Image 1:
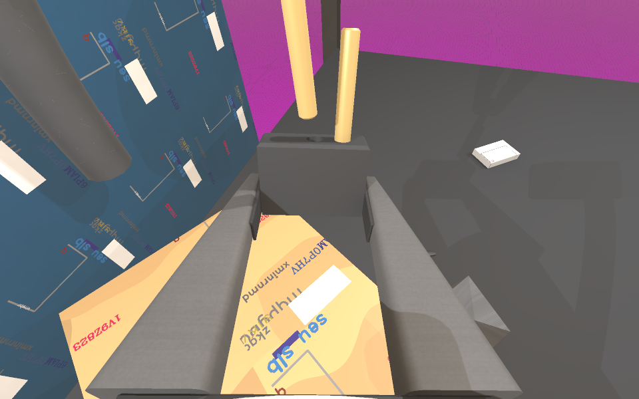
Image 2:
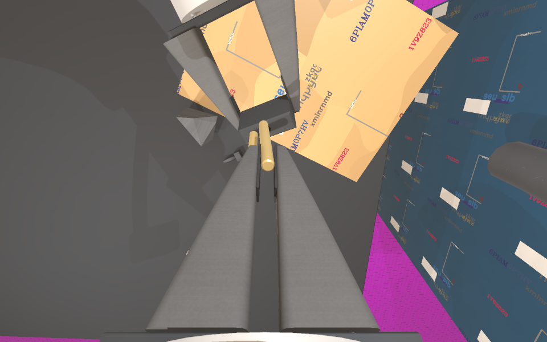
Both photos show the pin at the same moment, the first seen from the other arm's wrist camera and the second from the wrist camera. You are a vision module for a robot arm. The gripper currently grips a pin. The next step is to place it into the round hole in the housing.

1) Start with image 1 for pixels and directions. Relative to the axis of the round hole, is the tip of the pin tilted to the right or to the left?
right
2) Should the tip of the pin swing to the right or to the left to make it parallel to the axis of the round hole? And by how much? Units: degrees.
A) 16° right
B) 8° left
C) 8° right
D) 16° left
B
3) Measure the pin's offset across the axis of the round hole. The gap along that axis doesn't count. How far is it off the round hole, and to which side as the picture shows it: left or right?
2.7 mm to the left
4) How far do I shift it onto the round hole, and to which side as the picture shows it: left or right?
2.7 mm to the right
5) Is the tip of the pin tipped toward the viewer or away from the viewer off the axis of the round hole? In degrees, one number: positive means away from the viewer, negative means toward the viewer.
11
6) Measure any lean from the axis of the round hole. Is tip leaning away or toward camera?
away
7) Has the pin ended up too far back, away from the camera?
No
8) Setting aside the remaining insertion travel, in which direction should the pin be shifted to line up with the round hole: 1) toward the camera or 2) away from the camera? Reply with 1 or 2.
2
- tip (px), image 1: (308, 116)
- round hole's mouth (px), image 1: (314, 139)
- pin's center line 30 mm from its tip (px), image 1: (295, 17)
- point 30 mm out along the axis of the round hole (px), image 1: (316, 58)
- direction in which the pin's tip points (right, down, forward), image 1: [0.10, 0.75, 0.66]
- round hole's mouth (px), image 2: (266, 129)
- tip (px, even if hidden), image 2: (263, 124)
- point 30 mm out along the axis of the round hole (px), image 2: (266, 152)
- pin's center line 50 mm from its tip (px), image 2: (266, 152)
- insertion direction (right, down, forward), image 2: [-0.02, -0.66, 0.75]
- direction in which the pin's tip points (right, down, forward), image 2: [-0.07, -0.48, 0.88]
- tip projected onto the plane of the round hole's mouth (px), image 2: (263, 116)
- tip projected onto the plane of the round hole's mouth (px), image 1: (307, 149)
